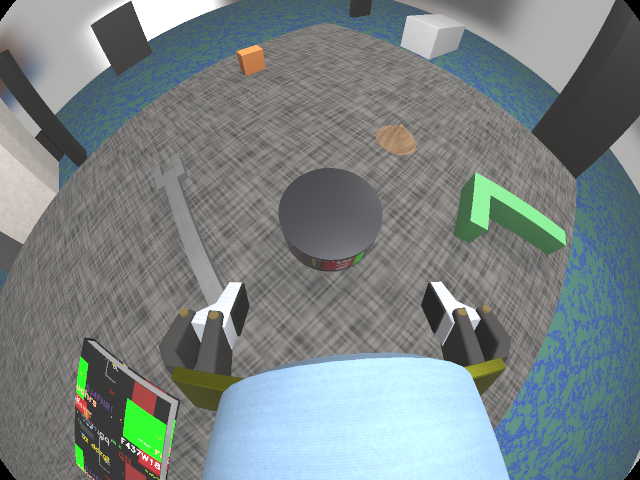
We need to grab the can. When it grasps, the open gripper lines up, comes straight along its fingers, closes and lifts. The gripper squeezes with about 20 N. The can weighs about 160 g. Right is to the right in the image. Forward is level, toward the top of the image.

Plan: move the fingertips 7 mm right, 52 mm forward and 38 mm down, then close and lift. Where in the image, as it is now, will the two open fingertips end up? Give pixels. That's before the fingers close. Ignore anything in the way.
[277, 232] and [403, 233]

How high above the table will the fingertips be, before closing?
45 mm

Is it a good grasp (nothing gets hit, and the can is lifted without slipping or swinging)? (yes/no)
no
